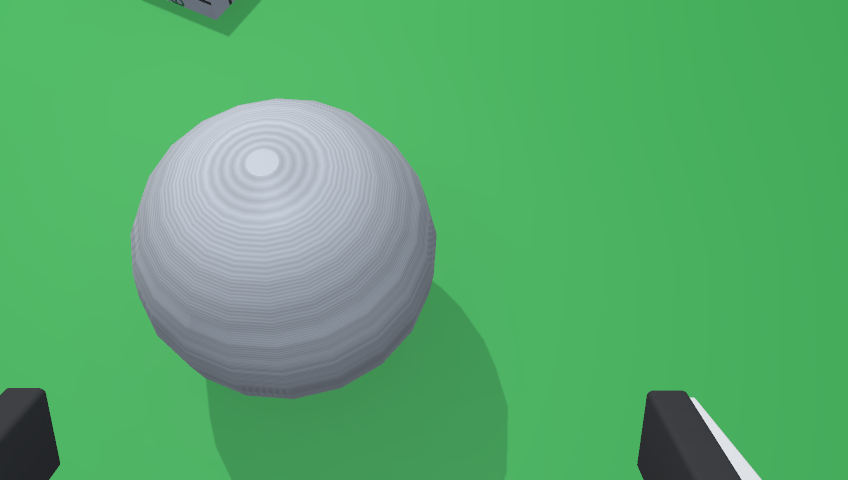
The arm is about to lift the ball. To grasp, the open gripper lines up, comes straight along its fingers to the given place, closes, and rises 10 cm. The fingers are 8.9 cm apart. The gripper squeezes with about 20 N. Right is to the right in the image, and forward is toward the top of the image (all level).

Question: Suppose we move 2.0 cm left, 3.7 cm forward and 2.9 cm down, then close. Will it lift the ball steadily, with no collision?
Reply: No.

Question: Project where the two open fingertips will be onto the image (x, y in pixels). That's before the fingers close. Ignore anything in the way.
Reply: [61, 285] and [482, 288]

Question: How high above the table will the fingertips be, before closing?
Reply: 4.9 cm

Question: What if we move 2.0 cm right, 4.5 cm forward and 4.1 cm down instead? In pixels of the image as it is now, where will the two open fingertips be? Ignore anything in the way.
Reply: [265, 279] and [648, 281]

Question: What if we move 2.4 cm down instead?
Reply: [113, 461] and [604, 463]

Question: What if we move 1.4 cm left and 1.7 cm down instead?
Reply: [19, 452] and [535, 454]
